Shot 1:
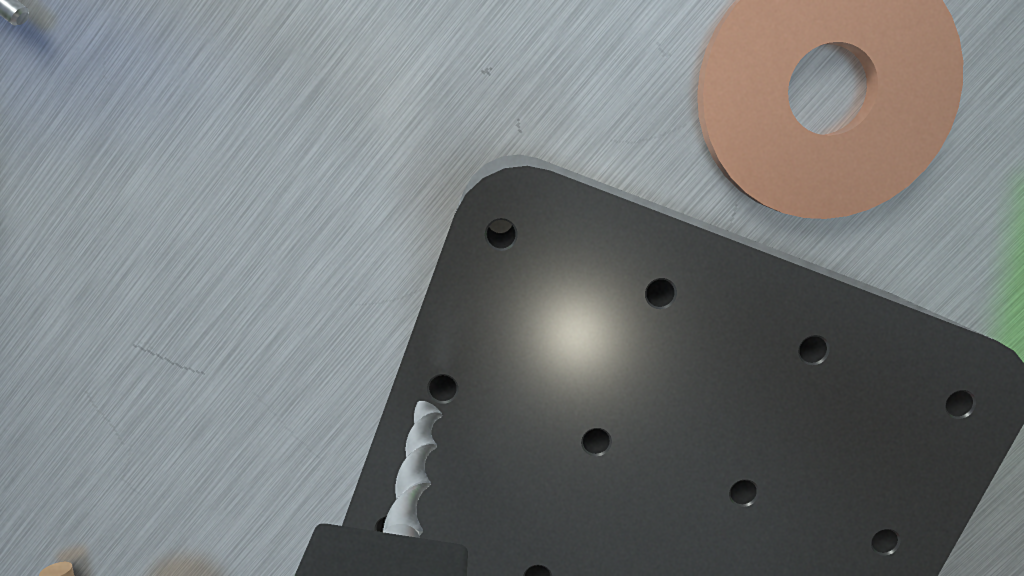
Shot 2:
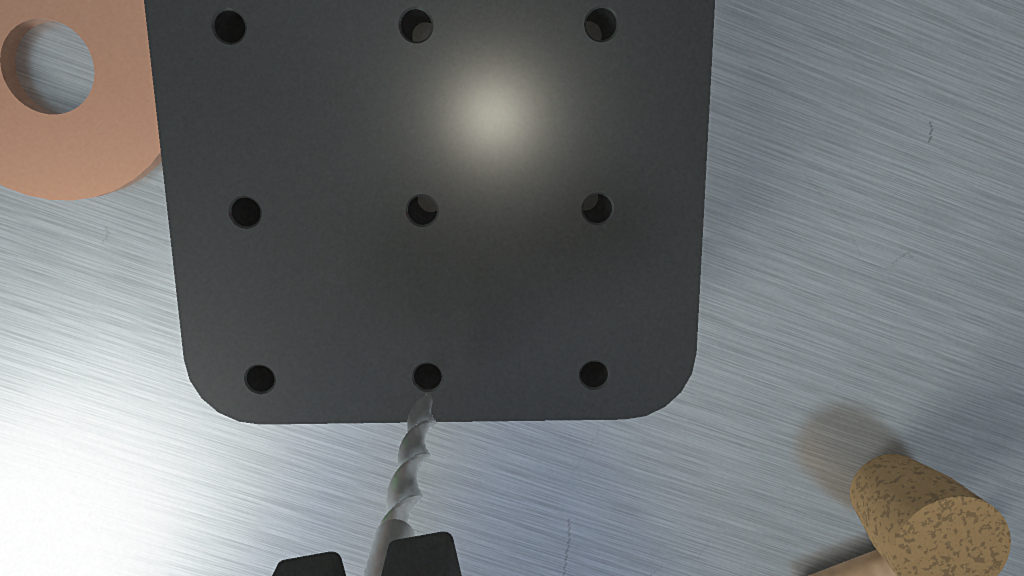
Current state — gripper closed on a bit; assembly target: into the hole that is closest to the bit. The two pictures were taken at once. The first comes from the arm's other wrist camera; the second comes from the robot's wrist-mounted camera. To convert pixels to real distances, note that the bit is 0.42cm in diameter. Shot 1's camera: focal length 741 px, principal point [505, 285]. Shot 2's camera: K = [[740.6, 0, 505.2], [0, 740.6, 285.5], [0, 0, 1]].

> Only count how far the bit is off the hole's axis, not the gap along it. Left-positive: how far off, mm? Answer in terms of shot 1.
1.4 mm
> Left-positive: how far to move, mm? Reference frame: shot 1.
-1.4 mm
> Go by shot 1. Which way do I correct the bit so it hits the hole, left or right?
right
